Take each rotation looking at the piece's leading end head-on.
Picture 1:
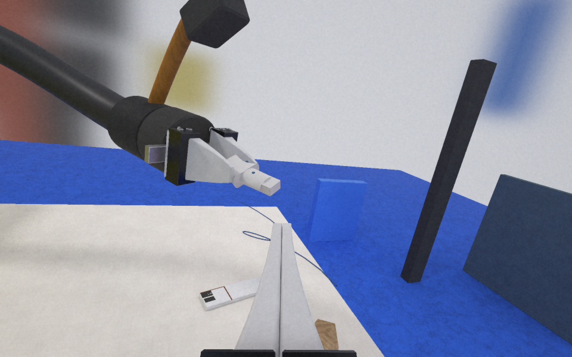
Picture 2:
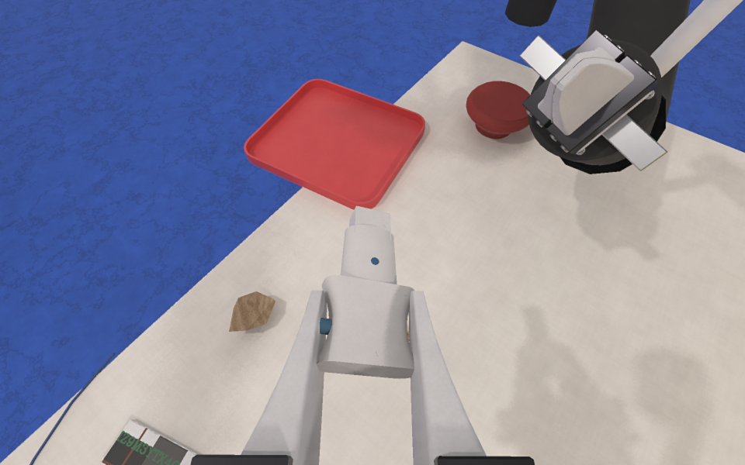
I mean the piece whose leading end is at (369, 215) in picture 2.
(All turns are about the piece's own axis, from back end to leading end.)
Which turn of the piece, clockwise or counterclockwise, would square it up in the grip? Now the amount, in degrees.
clockwise, 19 deg
